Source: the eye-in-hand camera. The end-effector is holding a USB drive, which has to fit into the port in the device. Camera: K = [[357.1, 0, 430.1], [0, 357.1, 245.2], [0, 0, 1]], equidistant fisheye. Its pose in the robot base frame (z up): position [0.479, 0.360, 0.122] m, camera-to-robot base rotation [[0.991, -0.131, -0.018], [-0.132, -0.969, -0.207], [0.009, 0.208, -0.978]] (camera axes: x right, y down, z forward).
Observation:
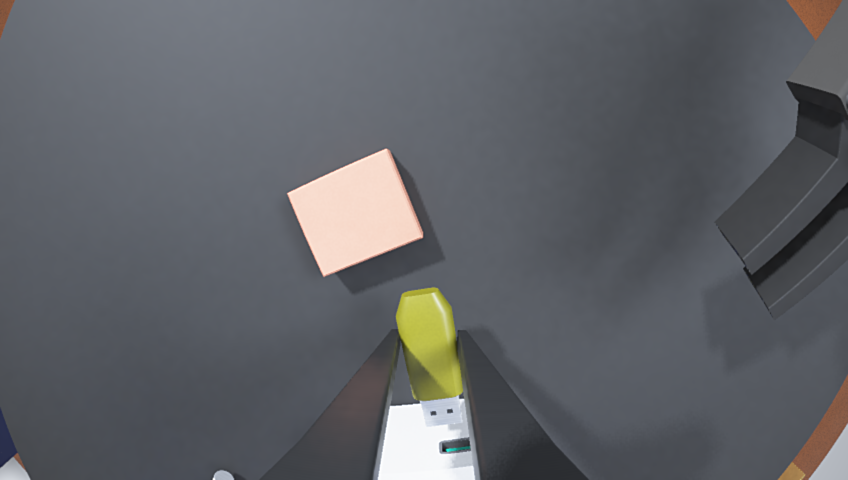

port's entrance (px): (460, 445)
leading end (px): (444, 421)
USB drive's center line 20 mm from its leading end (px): (434, 371)
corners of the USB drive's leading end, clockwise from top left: (426, 419), (461, 415), (462, 423), (426, 427)
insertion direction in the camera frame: [0.13, 0.97, 0.21]
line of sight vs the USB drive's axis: 52°
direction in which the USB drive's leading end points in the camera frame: [0.16, 0.97, 0.16]
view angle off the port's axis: 46°
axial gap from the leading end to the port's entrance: 11.7 mm
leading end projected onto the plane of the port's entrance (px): (447, 445)
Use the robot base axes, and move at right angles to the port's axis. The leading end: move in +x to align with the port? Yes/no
yes
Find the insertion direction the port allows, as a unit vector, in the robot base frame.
[0.00, -1.00, 0.00]
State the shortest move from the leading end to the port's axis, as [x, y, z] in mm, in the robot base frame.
[4.2, 0.0, 0.6]
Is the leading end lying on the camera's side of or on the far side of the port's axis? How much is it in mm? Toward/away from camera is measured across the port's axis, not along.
0.7 mm to the far side
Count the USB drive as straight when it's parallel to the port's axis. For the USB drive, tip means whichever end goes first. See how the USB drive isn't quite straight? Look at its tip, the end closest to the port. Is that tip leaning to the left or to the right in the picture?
Right
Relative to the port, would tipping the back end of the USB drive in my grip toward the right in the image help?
Yes
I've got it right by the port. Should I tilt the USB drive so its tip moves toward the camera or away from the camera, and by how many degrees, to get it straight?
Tip away from the camera, 2°
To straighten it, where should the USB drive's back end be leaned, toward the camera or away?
It should be leaned toward the camera.
